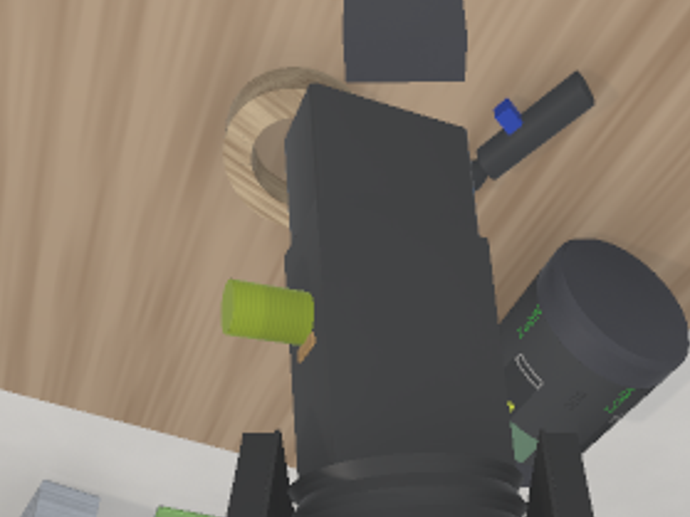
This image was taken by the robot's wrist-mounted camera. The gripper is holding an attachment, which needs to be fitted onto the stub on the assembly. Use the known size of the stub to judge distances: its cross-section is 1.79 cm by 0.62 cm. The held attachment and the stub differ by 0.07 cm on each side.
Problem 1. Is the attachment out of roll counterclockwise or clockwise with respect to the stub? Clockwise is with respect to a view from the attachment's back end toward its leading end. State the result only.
Clockwise

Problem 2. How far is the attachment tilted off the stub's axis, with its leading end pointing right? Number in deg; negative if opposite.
-3

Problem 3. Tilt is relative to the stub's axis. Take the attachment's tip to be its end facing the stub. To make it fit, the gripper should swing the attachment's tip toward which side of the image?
Right

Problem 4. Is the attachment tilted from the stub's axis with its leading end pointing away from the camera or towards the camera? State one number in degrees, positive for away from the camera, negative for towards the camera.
-18

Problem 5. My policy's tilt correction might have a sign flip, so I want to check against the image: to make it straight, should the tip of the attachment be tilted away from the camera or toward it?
The tip should be tilted away from the camera.

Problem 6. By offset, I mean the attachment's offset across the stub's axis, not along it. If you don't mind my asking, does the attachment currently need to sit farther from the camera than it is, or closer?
closer

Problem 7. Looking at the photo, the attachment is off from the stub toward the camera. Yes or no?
No
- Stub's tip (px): (405, 60)
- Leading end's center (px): (375, 134)
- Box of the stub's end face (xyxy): [342, 36, 467, 83]
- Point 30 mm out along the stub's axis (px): (412, 192)

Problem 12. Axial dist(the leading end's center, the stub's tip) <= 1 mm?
No
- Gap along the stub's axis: 14.8 mm
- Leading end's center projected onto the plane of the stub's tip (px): (374, 74)
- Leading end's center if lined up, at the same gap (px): (408, 120)
